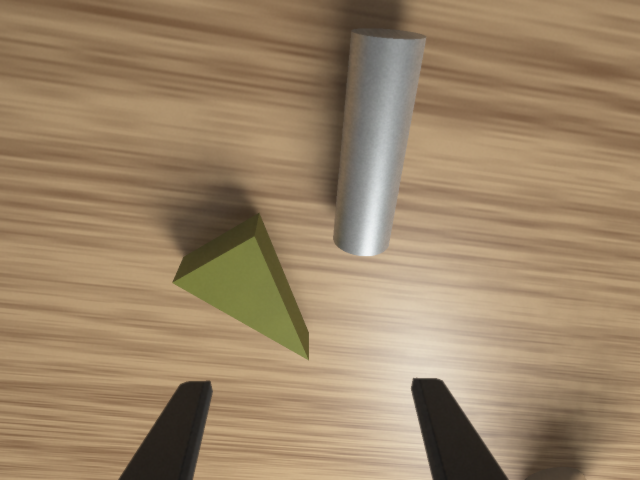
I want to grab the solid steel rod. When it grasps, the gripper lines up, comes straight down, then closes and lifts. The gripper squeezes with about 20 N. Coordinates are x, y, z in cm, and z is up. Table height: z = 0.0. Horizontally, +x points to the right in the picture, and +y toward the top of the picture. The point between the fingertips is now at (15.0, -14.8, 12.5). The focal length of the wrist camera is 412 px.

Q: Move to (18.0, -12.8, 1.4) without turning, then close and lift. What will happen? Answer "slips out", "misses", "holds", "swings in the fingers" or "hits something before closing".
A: holds

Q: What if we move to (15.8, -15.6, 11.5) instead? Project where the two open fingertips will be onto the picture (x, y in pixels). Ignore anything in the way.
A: (244, 374) and (424, 372)

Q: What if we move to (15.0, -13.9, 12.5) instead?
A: (207, 366) and (414, 364)

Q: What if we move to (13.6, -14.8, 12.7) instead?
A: (163, 393) and (366, 390)
